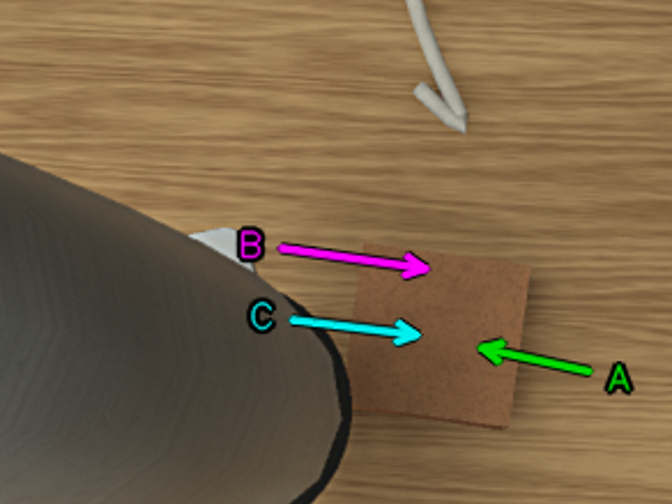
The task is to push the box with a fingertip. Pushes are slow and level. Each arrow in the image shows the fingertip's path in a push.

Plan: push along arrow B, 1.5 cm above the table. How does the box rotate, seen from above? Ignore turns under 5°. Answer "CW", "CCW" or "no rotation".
CW
